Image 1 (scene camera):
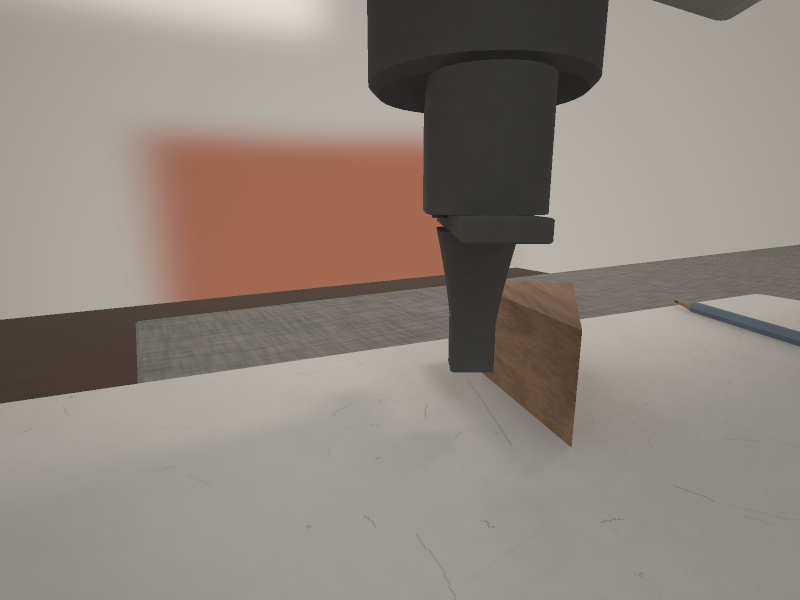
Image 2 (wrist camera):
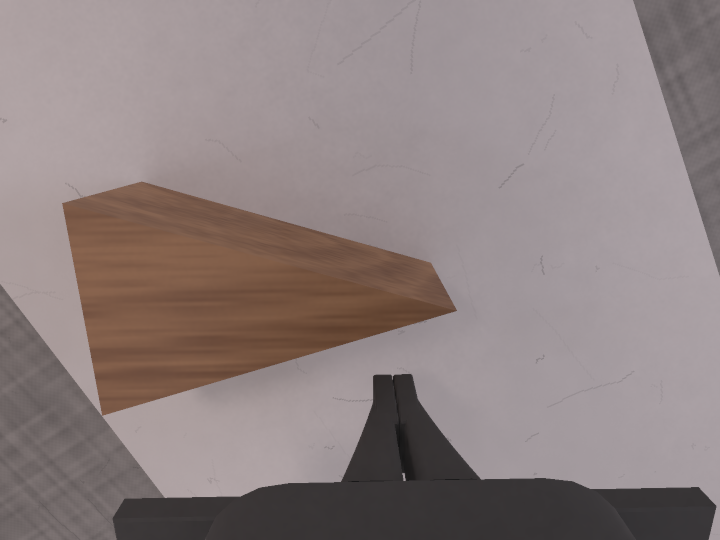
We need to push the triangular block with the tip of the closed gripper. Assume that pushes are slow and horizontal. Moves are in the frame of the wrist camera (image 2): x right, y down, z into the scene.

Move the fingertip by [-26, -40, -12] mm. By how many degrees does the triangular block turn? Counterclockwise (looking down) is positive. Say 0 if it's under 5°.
33

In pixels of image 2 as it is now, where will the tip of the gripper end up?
[301, 265]

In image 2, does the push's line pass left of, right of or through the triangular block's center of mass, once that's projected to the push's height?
Right of it
